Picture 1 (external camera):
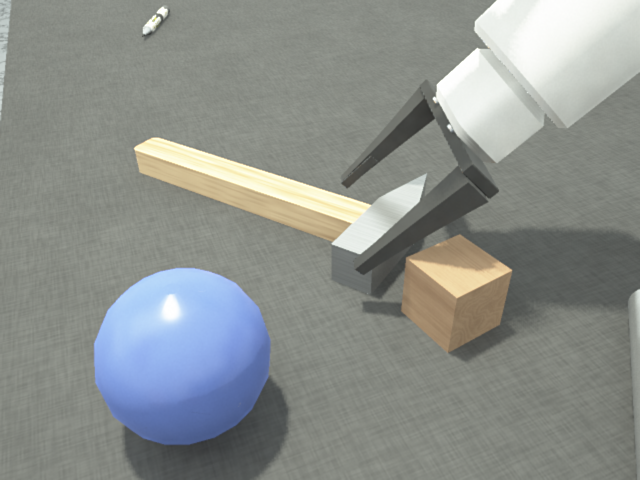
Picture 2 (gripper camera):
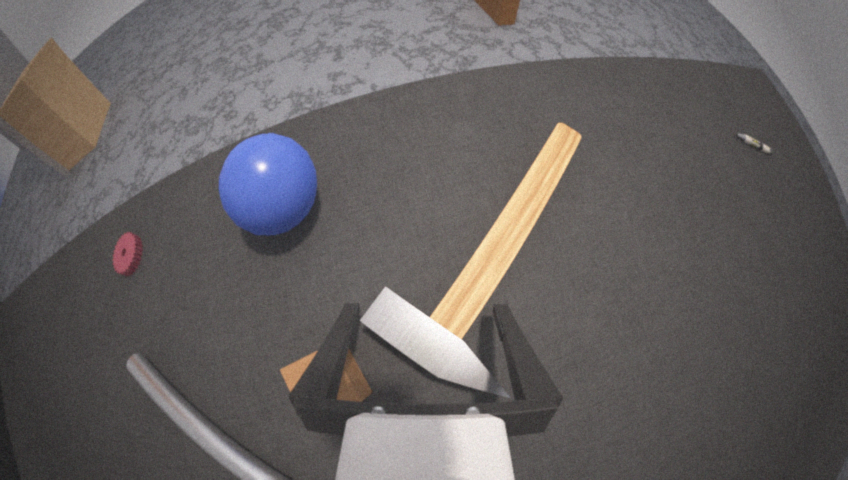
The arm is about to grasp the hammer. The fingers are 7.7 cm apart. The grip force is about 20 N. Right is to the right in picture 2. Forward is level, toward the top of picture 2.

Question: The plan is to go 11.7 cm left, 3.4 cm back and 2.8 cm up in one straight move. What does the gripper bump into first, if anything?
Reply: Nothing
